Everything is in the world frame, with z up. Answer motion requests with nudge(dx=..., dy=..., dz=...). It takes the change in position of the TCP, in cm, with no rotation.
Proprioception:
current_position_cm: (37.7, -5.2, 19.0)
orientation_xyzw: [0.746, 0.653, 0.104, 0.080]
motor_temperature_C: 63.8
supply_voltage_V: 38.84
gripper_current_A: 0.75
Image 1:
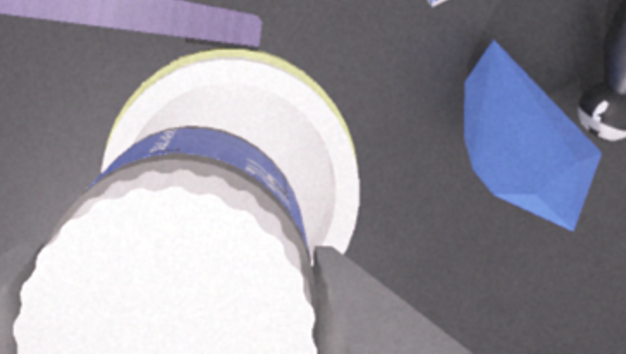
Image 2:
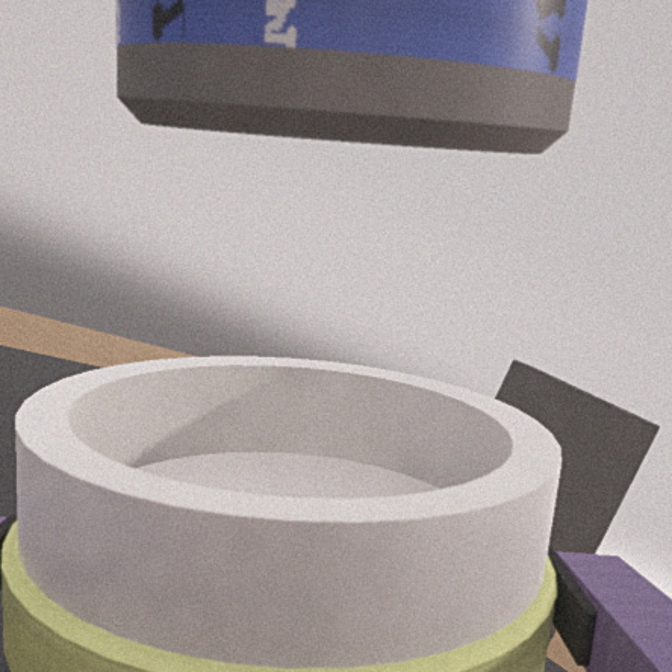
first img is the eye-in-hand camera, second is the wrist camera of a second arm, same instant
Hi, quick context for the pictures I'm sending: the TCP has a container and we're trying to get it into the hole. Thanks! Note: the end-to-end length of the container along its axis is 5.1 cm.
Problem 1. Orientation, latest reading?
[0.746, 0.653, 0.104, 0.080]
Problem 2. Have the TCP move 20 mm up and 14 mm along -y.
nudge(dx=0.0, dy=-1.4, dz=2.0)
